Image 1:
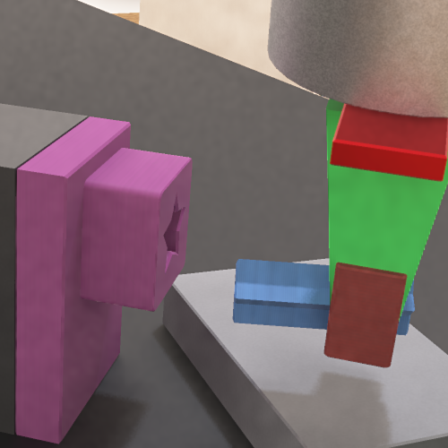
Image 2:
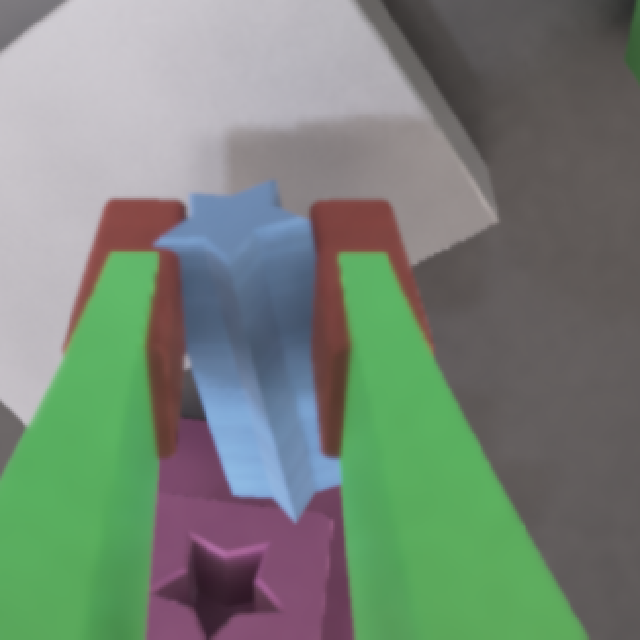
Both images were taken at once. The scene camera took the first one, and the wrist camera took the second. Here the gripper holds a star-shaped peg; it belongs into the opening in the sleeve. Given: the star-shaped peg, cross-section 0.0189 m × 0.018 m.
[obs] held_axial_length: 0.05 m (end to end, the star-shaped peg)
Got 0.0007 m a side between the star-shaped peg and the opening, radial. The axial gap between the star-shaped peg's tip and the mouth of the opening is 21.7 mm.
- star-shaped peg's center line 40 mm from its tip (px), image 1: [375, 297]
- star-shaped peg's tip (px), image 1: [234, 287]
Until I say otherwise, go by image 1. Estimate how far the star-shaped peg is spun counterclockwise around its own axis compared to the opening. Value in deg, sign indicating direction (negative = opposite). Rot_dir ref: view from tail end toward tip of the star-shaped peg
+9
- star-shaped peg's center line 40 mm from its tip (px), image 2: [245, 279]
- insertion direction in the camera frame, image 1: [-0.97, -0.15, 0.20]
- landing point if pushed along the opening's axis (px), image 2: [289, 549]
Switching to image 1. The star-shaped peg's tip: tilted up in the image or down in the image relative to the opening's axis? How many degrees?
down, 6 degrees
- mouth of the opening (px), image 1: [173, 232]
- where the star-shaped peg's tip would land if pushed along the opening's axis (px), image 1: [162, 275]
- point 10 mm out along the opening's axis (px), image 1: [206, 238]
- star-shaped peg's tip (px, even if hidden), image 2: [293, 475]
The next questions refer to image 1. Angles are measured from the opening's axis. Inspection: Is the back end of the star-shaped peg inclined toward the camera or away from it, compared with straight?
The back end is inclined 9° away from the camera.
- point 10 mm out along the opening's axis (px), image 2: [216, 552]
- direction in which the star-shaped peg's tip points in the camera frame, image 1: [-1.00, -0.07, 0.04]
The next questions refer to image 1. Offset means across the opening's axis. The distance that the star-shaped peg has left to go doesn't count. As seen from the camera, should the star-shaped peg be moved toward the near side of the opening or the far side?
far
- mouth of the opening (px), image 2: [218, 583]
